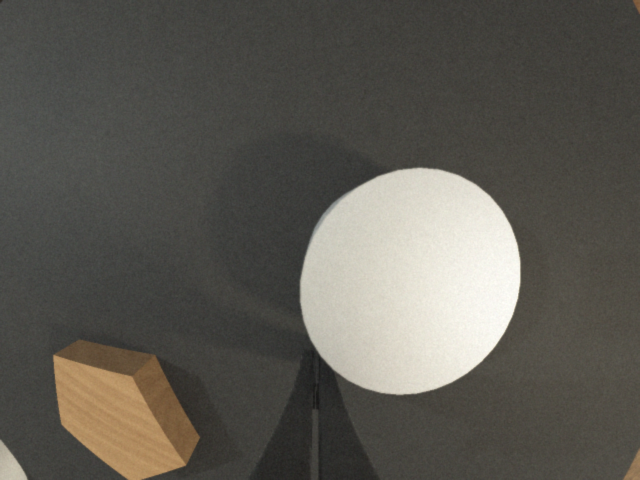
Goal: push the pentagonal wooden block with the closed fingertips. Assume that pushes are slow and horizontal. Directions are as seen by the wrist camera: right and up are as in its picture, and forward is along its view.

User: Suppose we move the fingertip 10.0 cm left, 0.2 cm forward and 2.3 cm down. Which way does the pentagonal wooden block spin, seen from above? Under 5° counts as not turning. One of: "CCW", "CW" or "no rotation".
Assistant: CCW
